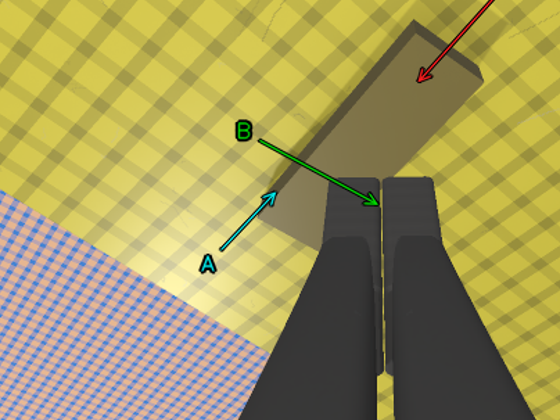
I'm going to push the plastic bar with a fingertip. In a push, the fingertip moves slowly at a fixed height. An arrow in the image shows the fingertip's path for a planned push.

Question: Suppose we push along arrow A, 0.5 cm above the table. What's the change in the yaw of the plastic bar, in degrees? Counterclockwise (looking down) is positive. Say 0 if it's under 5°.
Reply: 0
